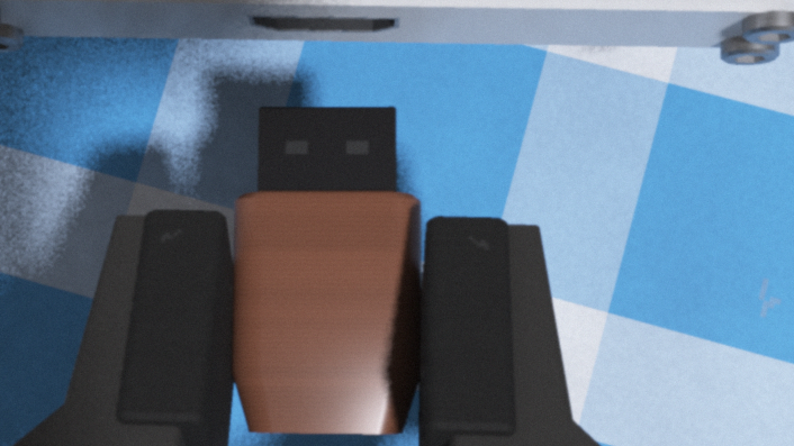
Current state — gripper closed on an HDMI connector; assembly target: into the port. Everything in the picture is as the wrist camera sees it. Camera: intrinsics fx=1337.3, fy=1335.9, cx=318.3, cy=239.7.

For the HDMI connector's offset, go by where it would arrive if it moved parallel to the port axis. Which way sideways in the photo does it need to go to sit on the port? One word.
left
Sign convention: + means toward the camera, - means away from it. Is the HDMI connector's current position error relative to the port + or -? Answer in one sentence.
The error is -.
